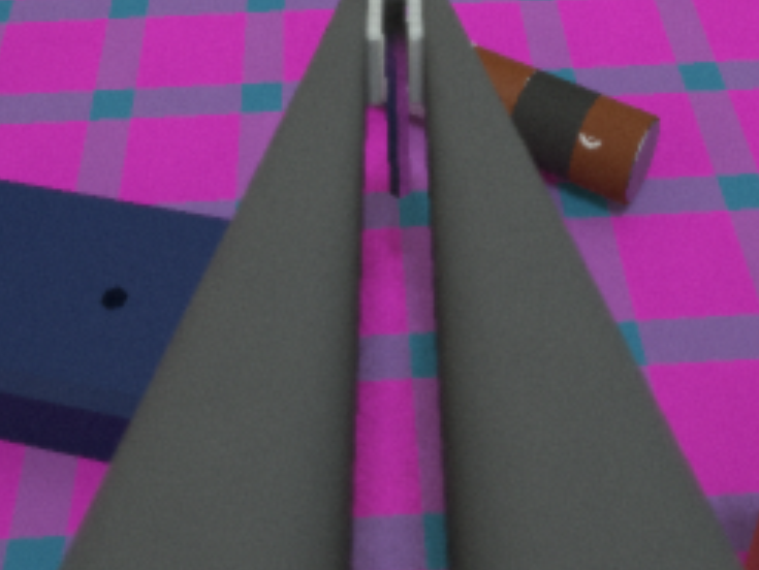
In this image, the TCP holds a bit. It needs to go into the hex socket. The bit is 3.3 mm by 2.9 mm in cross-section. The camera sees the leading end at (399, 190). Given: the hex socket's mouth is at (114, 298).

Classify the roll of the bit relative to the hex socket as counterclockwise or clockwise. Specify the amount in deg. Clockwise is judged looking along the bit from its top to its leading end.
Hard to tell from this view: probably between 16° clockwise and 18° counterclockwise. I'd look again from closer, or from another side.
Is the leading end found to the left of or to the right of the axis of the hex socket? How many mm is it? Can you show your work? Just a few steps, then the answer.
Leading end at (399, 190), hex socket at (114, 298)
Gap along the axis ≈ 5.6 mm
Pushed straight in, it lands at (399, 217)
Its miss has a component of 292.5 px right
Scale that way ≈ 7.52 px/mm
Offset = 292.5 / 7.52 = 38.9 mm
Answer: right, 38.9 mm
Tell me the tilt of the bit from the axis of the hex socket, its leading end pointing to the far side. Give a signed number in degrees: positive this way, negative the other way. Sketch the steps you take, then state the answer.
If it were straight, the bit would be seen about 40° from end-on
It's seen about 42° from end-on
Its top leans 42 - 40 = 2° to the far side, so its leading end points to the near side
Answer: -2
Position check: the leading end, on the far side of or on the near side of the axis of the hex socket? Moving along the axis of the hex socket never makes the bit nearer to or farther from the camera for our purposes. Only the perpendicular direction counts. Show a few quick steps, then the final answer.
Leading end at (399, 190), hex socket at (114, 298)
Gap along the axis ≈ 5.6 mm
Pushed straight in, it lands at (399, 217)
Its miss has a component of 39.5 px to the far side
Scale that way ≈ 6.12 px/mm
Offset = 39.5 / 6.12 = 6.5 mm
Answer: far side
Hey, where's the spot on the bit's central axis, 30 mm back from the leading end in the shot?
(394, 21)
